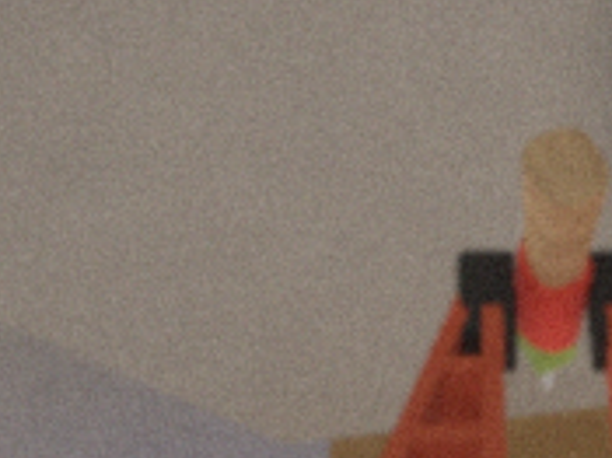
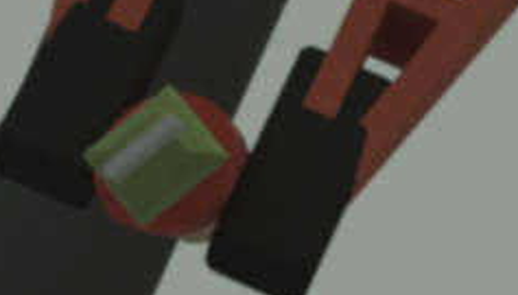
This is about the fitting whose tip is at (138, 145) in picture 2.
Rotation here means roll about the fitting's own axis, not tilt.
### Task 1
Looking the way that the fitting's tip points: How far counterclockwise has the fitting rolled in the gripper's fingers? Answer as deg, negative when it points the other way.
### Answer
27
